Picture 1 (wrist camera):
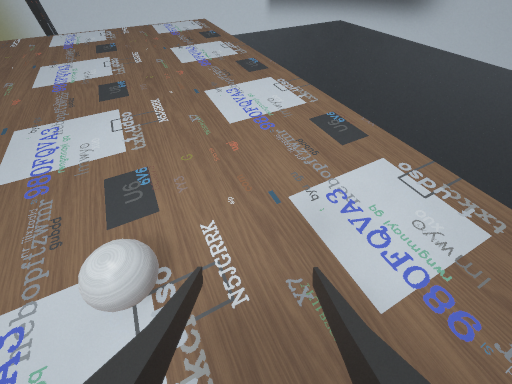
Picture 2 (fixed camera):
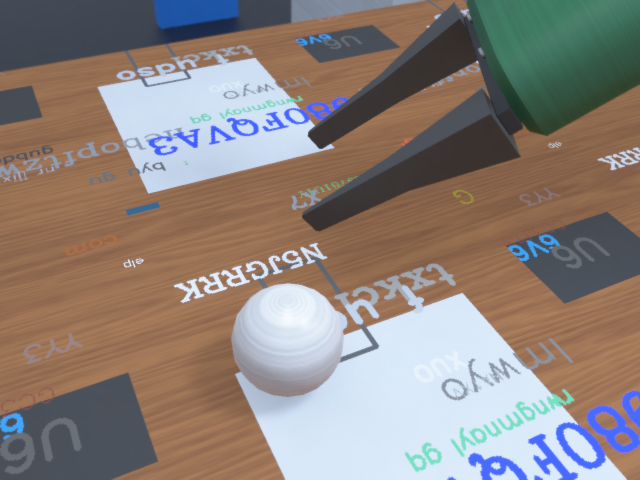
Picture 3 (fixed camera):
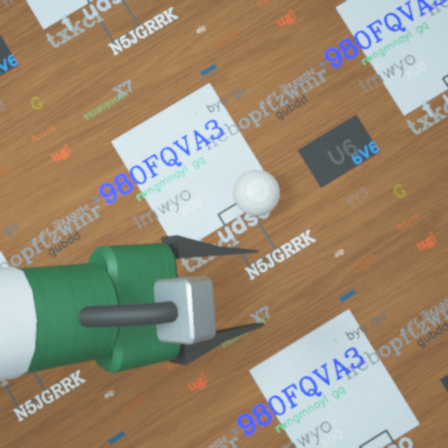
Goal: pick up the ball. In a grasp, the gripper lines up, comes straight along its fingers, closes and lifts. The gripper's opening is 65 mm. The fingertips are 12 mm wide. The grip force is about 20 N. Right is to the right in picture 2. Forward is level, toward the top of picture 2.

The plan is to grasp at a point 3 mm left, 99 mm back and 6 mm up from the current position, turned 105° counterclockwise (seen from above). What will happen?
It slips out of the fingers as they lift.
